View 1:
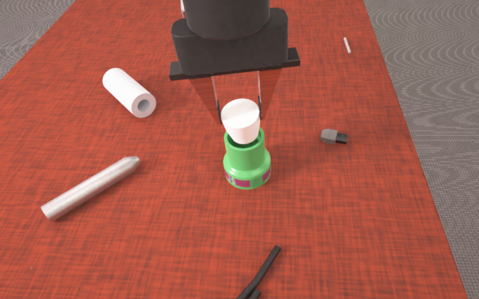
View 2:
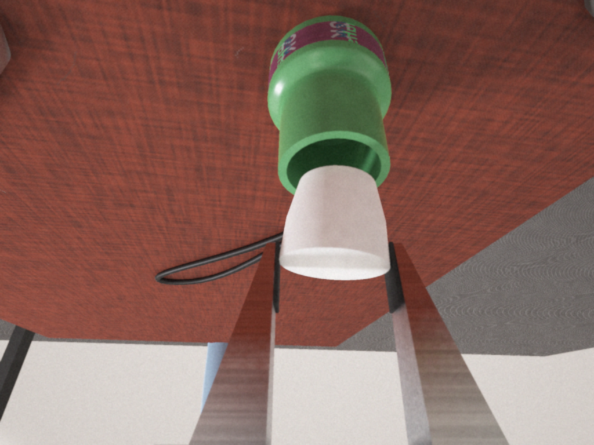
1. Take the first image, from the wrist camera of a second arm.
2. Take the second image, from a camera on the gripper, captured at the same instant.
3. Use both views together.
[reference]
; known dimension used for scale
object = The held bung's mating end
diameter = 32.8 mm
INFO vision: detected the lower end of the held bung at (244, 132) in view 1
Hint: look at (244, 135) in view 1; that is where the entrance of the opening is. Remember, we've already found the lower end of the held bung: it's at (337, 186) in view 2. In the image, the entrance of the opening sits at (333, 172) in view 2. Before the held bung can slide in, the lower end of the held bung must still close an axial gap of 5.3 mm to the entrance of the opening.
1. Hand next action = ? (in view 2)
Tilt the held bung's rear end 6.0 degrees to the right and 6.3 degrees toward the viewer, pivoting on its leading end. Shift the held bung 0.9 mm to the left and 1.5 mm toward the viewer. Then push it straight in.
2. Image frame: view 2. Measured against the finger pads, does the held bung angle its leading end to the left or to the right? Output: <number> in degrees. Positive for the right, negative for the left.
5.0
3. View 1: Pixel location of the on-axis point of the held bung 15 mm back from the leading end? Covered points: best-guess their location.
(242, 122)
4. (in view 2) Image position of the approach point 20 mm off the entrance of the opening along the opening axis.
(336, 220)
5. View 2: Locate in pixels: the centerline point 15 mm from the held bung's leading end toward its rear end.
(335, 226)
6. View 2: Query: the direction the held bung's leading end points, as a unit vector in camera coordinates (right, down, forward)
[0.09, -0.92, 0.39]
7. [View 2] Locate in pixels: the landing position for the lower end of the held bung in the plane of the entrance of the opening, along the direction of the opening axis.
(336, 174)
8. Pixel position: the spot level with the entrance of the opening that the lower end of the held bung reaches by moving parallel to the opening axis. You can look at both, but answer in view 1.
(245, 136)
